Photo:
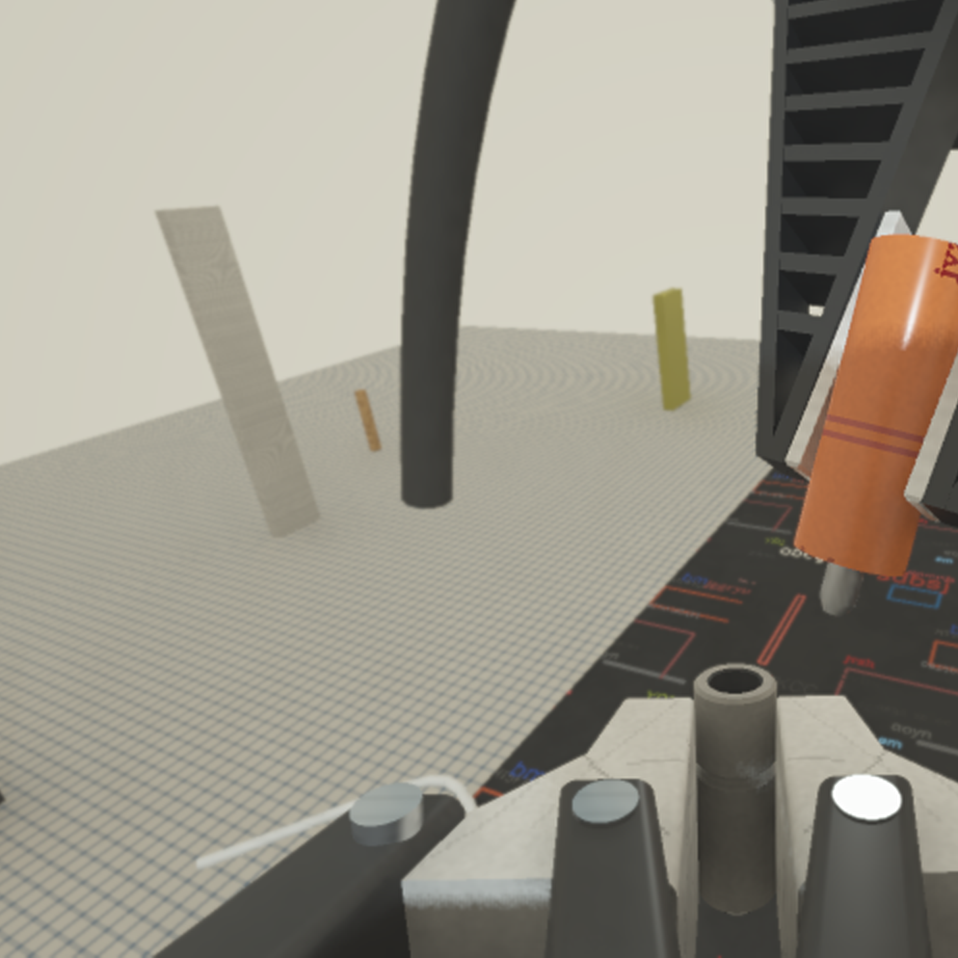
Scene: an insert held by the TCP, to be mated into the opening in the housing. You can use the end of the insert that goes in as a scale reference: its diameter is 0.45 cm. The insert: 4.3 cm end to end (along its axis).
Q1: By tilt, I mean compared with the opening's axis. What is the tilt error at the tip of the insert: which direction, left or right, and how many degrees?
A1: Left, 14°
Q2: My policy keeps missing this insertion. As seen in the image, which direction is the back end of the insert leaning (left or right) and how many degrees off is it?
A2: Right, 14 degrees
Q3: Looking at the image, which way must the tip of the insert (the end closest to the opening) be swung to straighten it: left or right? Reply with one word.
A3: right
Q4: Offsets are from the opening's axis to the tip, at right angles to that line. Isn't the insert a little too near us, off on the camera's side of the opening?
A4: No
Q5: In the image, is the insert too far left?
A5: No
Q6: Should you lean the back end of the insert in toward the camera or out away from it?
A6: toward
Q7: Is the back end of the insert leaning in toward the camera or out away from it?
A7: away
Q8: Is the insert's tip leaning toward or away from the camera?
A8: It's leaning toward the camera.
